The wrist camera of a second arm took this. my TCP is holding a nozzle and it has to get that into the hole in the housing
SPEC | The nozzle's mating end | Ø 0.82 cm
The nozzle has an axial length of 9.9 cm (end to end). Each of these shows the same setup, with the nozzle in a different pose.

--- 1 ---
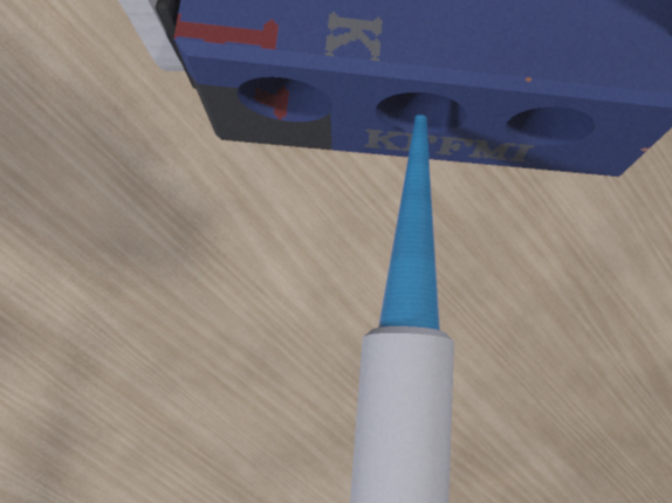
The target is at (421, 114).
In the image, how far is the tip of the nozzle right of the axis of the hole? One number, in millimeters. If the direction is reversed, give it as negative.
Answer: 0
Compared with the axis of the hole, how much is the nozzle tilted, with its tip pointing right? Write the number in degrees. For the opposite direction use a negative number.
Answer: 0
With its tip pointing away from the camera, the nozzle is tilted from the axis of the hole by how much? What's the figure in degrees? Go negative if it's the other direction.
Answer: 0
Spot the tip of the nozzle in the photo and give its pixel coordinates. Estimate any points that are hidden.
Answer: (420, 117)
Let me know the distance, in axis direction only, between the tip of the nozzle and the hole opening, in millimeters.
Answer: 0

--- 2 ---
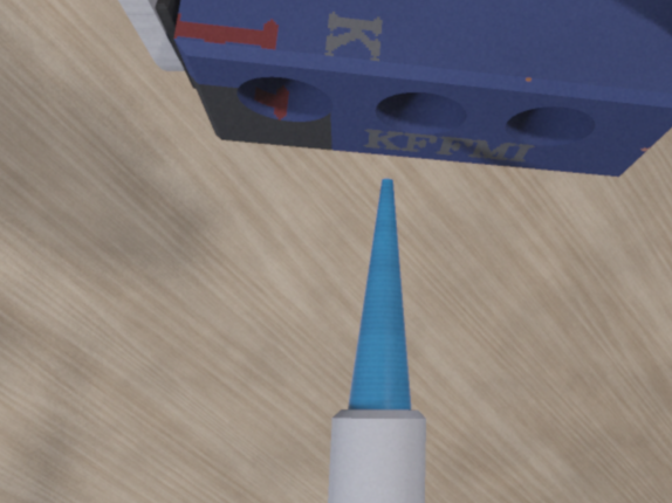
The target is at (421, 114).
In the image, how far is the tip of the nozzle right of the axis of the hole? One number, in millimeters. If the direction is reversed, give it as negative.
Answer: -4
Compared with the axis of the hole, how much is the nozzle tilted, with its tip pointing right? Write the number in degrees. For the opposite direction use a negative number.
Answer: -2
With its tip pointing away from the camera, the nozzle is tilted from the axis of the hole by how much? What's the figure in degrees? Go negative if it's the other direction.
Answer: -2
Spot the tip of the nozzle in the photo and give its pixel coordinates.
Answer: (387, 180)
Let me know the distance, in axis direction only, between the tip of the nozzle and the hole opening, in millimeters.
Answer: 10

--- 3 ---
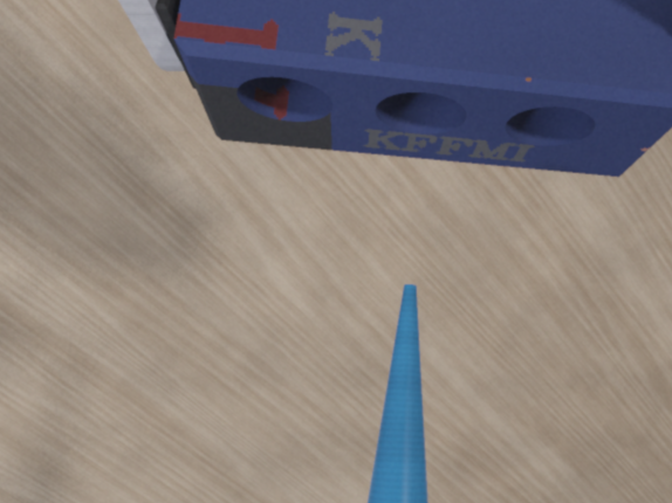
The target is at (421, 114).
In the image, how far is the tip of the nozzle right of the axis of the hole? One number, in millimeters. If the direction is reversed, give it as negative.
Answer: 0
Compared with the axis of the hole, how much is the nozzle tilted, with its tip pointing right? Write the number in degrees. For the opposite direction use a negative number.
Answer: 0
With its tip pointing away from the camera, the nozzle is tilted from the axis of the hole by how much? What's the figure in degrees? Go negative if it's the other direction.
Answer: 0
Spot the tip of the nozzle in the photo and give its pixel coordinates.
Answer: (410, 285)
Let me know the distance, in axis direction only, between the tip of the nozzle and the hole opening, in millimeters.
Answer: 26

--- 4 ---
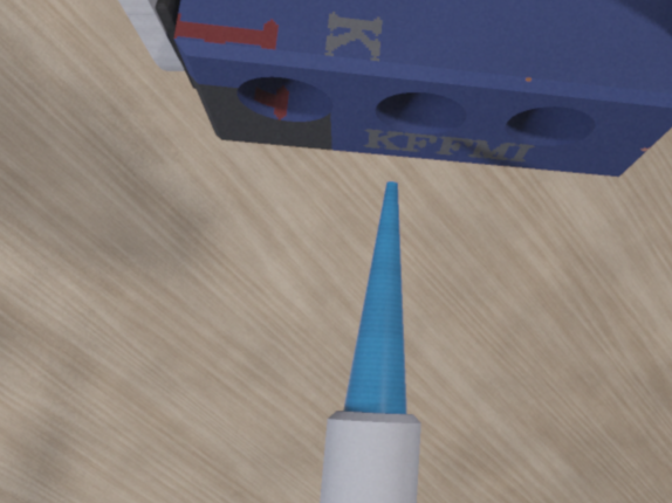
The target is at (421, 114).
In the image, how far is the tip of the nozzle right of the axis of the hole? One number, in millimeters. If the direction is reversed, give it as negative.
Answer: -3
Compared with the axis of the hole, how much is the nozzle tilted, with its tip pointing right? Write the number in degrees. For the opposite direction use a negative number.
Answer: 0
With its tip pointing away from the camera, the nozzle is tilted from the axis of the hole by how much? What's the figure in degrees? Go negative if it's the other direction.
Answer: -3
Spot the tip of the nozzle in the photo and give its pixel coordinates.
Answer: (392, 183)
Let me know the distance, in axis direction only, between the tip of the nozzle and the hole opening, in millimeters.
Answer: 11

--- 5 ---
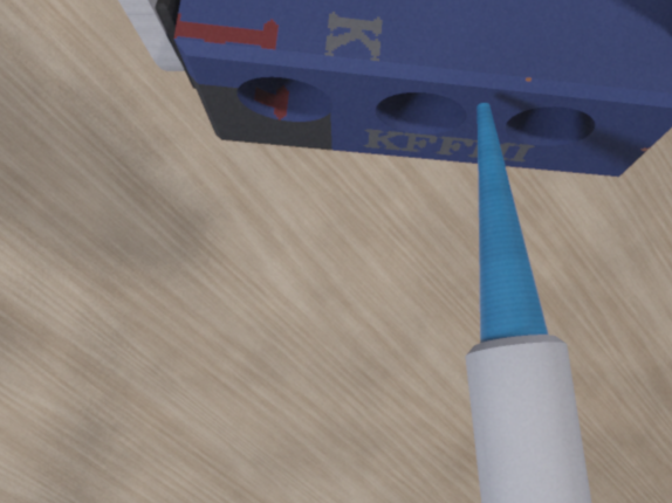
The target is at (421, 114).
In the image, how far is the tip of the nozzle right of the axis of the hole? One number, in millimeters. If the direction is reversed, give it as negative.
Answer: 9
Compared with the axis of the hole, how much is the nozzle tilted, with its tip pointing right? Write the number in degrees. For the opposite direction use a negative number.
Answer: -8
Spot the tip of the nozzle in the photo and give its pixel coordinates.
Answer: (483, 105)
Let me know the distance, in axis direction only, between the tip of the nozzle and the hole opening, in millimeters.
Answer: 3

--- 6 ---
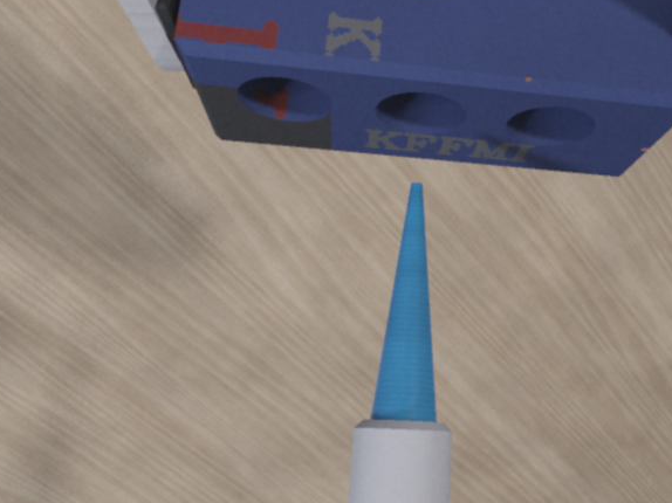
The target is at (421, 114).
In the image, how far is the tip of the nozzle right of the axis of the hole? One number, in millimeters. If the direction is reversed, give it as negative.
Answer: 0
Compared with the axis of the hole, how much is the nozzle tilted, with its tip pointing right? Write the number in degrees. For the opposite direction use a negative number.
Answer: 0
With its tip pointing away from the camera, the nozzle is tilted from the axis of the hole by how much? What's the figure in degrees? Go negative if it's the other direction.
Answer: 0
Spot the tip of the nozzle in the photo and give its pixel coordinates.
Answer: (416, 184)
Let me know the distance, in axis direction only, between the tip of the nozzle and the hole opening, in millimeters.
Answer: 12

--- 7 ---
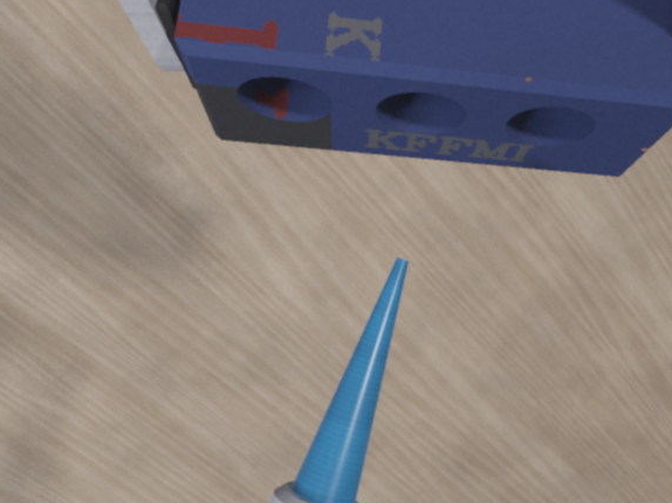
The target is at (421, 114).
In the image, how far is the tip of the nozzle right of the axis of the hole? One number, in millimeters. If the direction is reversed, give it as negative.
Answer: -1
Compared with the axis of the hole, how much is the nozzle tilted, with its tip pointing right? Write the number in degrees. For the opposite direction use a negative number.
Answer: 15
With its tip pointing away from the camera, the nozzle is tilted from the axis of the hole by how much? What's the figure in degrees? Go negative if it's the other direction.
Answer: -9
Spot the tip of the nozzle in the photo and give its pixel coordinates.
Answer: (402, 259)
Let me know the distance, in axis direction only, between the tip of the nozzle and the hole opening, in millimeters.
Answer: 22
